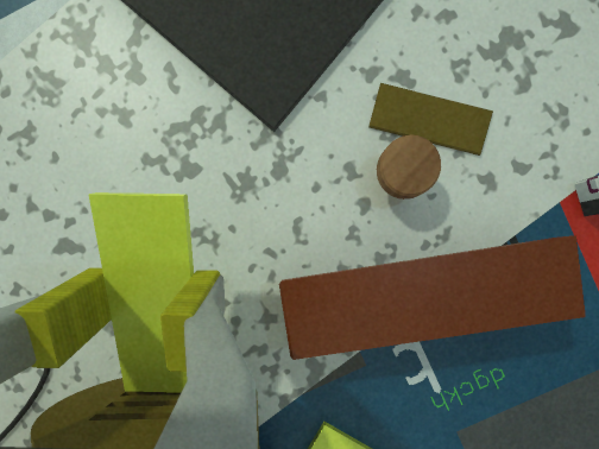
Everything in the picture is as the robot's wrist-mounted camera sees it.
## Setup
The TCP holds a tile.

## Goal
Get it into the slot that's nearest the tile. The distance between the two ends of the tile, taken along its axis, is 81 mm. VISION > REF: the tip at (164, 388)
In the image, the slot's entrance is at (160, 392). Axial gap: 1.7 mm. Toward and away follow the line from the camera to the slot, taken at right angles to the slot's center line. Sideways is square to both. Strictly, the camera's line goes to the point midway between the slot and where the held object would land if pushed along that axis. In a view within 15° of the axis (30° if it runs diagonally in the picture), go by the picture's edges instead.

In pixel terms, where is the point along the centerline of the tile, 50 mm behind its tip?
(150, 278)
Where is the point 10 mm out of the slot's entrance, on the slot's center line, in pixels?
(159, 369)
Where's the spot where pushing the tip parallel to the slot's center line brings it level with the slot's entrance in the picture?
(164, 392)
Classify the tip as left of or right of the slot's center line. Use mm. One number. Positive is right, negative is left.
1.8
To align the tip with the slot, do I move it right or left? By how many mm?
Left, 1.8 mm
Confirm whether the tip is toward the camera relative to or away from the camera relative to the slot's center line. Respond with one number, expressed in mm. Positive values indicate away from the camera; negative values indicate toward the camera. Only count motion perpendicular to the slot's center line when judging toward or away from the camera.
-0.9
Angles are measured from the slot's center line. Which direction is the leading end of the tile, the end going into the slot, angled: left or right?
right
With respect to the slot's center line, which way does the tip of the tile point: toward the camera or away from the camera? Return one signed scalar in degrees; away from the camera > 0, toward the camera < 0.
18
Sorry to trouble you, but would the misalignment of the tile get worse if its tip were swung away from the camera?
Yes
